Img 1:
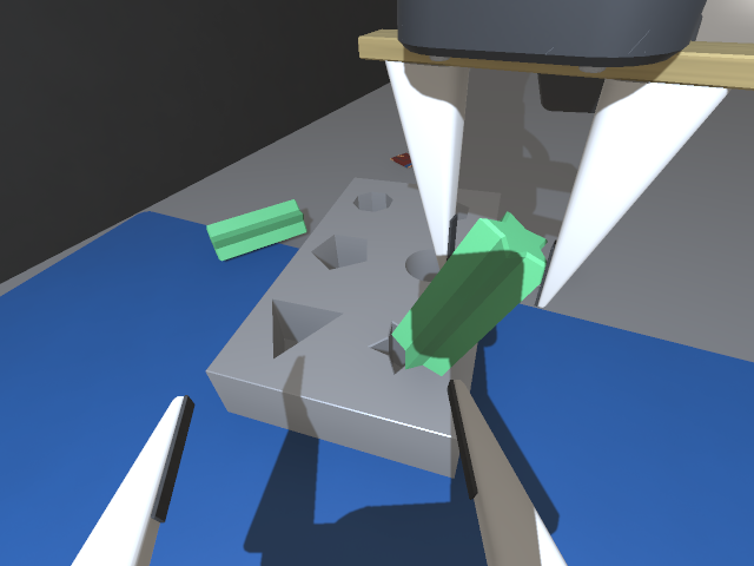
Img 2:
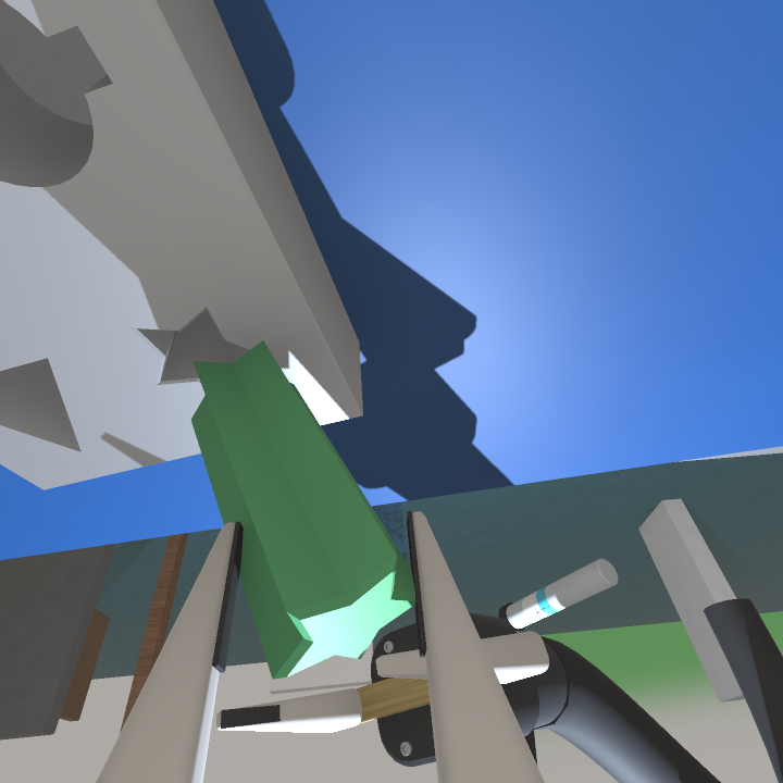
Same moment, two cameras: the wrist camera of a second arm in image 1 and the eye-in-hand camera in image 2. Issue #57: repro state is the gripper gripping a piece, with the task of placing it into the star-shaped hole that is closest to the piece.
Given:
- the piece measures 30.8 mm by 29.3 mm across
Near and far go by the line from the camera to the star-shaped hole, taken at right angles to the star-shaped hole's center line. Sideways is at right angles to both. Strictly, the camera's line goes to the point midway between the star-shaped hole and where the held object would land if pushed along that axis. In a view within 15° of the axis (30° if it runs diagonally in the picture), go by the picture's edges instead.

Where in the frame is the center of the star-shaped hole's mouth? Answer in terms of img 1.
(404,345)
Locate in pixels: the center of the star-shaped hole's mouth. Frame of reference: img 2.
(200,357)
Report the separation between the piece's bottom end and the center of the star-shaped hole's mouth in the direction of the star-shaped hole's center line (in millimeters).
8.1 mm
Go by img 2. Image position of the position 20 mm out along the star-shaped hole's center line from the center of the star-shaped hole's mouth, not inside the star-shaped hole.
(185,409)
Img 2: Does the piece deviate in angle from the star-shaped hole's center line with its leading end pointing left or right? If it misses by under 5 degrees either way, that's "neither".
Left
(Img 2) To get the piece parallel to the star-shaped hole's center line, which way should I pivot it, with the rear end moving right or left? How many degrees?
Left, 18 degrees
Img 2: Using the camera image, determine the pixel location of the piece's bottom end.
(239,385)
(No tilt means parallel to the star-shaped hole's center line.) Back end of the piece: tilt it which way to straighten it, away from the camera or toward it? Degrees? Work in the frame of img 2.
Away from the camera, 18°
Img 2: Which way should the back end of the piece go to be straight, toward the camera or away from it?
Away from the camera, by 18°.
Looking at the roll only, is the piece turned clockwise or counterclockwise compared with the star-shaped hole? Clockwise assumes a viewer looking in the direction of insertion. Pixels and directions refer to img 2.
Clockwise
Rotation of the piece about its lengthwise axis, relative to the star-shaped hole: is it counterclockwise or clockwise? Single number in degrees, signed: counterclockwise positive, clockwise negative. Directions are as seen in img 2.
-15
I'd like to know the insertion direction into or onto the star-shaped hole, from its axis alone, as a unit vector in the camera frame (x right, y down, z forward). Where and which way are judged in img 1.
[0.04, 0.75, 0.66]
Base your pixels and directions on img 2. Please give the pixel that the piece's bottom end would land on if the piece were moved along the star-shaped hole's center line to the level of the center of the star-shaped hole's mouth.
(243,366)
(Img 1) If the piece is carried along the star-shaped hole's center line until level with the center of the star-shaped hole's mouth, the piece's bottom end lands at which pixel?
(419,360)
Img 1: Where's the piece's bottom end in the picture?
(419,350)
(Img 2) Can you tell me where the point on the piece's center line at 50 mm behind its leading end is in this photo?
(298,509)
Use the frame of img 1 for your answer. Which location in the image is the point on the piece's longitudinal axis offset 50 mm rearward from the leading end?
(476,286)
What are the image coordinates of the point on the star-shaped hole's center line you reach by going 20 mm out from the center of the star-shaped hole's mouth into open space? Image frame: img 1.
(404,319)
